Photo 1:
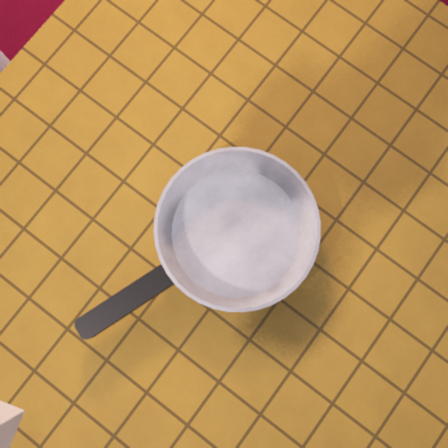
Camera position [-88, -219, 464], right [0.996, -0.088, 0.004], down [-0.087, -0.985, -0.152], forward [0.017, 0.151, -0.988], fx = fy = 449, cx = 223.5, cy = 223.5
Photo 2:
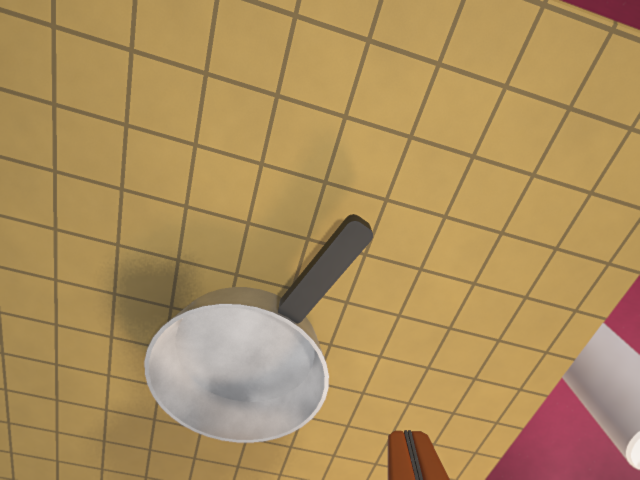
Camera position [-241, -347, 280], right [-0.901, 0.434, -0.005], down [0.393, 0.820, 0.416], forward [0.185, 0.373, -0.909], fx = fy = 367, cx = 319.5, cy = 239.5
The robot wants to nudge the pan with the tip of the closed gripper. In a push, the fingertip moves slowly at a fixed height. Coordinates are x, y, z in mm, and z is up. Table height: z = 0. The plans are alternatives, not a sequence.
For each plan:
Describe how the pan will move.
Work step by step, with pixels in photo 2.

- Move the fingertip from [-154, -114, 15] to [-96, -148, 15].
Center of mass: [247, 353]
Path: [346, 363] to [273, 358]
Looking along the push, its line passes 1 mm left of the center of mass.
That leaves almost no lever to turn it.
Answer: It slides along with almost no turn.

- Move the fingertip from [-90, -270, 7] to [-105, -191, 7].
Center of mass: [247, 353]
Path: [198, 250] to [261, 315]
Looking along the push, its line passes 35 mm left of the center of mass.
Pushing on the left turns it clockwise.
Answer: It slides, and turns clockwise by about 20° (seen from above).

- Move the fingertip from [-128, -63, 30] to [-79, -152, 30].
Center of mass: [247, 353]
Path: [344, 419] to [254, 372]
Looking along the push, its line passes 1 mm left of the center of mass.
That leaves almost no lever to turn it.
Answer: It slides along with almost no turn.

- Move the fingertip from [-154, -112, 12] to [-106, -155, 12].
Center of mass: [247, 353]
Path: [347, 361] to [281, 347]
Looking along the push, its line passes 16 mm right of the center of mass.
Pushing on the right turns it counterclockwise.
Answer: It slides, and turns counterclockwise by about 5° (seen from above).

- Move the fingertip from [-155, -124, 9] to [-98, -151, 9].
Center of mass: [247, 353]
Path: [341, 350] to [275, 350]
The line of the push goes through the center of mass.
That leaves almost no lever to turn it.
Answer: It slides along with almost no turn.
